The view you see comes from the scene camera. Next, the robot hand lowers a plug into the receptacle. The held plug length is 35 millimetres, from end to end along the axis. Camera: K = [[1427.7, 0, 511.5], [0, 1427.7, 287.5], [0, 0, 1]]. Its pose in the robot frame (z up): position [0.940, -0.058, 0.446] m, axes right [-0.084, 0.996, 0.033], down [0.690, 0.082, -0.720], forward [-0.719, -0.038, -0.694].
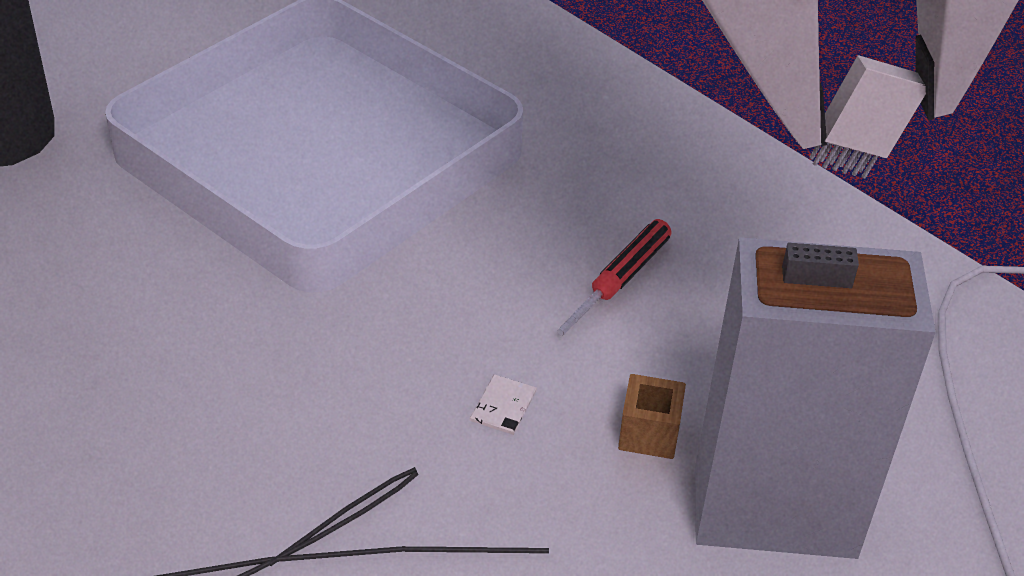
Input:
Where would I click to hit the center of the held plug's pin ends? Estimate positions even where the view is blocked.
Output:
(837, 167)

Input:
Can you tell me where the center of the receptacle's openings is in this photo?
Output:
(822, 254)

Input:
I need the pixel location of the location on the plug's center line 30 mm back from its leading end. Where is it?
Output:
(885, 86)

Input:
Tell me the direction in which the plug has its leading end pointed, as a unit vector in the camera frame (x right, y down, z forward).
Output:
[-0.35, 0.76, 0.55]

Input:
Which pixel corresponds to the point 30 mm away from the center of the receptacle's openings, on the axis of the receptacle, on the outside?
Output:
(840, 182)

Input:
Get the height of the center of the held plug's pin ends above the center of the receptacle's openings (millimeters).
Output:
35 mm

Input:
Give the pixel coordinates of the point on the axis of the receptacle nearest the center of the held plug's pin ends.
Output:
(843, 171)

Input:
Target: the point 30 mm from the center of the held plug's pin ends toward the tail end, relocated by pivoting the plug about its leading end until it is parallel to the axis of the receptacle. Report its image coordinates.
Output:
(856, 88)

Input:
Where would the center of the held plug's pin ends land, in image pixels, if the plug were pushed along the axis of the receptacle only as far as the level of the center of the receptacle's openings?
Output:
(817, 250)

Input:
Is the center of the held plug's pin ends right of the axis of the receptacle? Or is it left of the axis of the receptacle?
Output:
Left

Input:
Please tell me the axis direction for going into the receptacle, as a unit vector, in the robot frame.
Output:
[0.00, 0.00, -1.00]

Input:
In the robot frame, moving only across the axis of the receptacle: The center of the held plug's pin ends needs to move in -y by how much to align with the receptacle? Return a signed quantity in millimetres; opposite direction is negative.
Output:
-2

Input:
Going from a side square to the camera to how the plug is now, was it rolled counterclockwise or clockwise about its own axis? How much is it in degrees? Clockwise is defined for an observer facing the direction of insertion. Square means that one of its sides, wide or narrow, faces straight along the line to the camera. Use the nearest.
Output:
Counterclockwise, 32°

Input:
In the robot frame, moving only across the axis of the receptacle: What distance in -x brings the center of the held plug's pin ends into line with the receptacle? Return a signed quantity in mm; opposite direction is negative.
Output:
-1

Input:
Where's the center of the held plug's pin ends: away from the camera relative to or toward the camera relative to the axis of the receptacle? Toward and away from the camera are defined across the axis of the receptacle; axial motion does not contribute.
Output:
Away

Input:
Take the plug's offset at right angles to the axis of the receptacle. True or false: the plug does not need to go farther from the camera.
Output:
True

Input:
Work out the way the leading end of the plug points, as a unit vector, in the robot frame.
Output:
[0.16, -0.30, -0.94]

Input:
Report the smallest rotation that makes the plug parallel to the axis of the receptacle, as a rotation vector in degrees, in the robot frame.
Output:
[18, 9, 0]

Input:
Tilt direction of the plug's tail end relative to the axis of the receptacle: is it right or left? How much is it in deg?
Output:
Right, 15°

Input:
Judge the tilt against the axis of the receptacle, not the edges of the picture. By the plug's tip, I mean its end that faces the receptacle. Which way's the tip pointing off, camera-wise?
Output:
Toward the camera.

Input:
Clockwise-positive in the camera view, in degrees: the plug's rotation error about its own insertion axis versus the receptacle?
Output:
-11°

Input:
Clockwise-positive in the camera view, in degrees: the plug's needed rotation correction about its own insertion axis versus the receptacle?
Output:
11°
